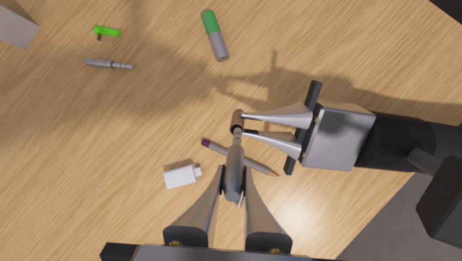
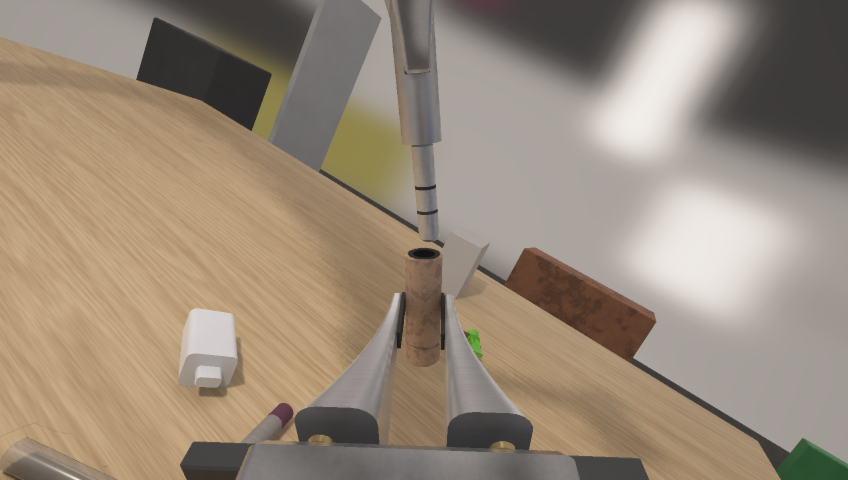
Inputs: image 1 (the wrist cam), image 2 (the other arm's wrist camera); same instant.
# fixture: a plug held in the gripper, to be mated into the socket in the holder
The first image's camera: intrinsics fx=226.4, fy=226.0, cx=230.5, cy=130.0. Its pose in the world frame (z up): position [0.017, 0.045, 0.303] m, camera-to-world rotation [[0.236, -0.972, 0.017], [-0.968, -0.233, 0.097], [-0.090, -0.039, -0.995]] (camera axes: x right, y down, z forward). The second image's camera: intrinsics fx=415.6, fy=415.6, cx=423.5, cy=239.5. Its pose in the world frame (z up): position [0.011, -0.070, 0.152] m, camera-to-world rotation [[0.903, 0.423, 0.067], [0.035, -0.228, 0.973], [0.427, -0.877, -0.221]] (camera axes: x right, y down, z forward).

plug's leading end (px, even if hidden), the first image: [237, 130]
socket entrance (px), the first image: [236, 129]
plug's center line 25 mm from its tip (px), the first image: [236, 147]
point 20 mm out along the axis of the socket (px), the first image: [235, 140]
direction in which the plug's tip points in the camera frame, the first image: [0.07, -0.47, 0.88]
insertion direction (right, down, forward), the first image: [0.07, -0.39, 0.92]
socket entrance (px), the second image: [423, 253]
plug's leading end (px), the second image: [429, 239]
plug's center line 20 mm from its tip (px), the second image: [424, 176]
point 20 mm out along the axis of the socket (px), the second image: [424, 192]
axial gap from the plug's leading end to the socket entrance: 5.2 mm
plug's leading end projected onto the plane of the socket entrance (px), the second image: [429, 254]
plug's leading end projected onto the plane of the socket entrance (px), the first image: [238, 128]

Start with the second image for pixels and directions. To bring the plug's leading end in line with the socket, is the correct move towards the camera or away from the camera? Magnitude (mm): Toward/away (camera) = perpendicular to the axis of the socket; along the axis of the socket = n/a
1.0 mm away

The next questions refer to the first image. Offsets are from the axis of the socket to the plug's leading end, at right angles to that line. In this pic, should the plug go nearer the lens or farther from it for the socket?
Farther

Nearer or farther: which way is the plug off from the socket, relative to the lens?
Nearer
